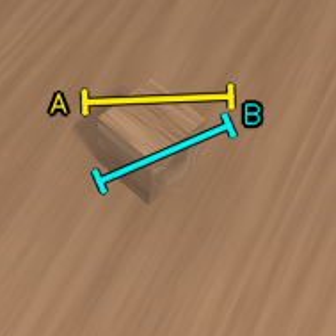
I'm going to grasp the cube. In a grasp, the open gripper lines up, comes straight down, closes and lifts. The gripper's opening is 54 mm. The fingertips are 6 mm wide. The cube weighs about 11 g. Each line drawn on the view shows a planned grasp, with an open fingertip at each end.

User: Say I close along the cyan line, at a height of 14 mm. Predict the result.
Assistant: It's held firmly, and lifts cleanly.
